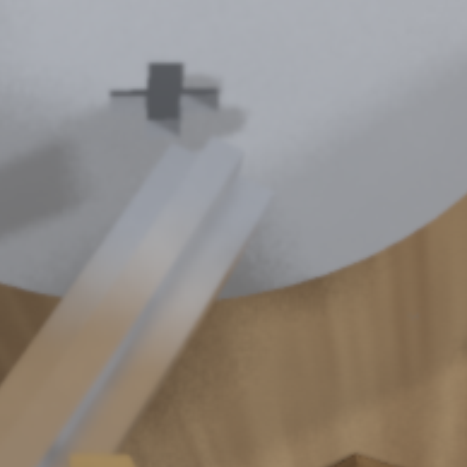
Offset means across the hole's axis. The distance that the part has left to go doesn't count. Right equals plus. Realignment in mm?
-4.1 mm

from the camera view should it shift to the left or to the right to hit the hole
to the left

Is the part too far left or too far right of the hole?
right

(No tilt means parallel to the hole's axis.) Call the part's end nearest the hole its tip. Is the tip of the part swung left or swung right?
It's swung right.

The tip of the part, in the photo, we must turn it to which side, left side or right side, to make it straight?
left

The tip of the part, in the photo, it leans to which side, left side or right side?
right

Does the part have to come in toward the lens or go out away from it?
out

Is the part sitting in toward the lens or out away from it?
in

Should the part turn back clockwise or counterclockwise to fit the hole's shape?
counterclockwise
